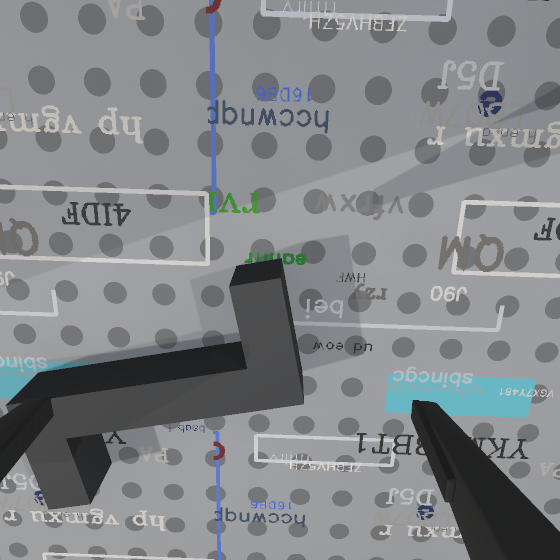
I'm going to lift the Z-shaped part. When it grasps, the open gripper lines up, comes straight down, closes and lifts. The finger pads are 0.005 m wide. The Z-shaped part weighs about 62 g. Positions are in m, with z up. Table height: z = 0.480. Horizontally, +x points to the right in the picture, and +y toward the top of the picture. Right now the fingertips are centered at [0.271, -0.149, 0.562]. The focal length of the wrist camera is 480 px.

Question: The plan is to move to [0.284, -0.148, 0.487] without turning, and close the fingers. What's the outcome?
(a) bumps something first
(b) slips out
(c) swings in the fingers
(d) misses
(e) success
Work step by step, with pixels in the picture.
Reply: Open fingertips: [182, 287] and [396, 287]
Their height above the table: 0.007 m
Way in: clear.
The fingers overlap it by 0.017 m from their tips.
Width at the pads: 0.017 m
Once gripped, the pads press on it about 5° from head-on.
Weight: about 62 g
Center of mass: [162, 387], 0.055 m horizontally from the middle of where it's gripped
The pads can hold that.
Answer: e

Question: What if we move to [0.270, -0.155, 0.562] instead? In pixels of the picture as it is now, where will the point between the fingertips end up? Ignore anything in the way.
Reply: [224, 429]

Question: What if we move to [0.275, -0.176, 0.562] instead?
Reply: [249, 506]

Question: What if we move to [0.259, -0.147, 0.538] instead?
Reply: [195, 348]

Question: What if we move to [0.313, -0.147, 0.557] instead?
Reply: [418, 390]

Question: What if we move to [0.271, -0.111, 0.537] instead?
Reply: [237, 213]

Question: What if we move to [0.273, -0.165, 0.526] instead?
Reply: [253, 386]

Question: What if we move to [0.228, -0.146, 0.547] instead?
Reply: [63, 361]

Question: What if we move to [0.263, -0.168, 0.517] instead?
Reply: [223, 378]
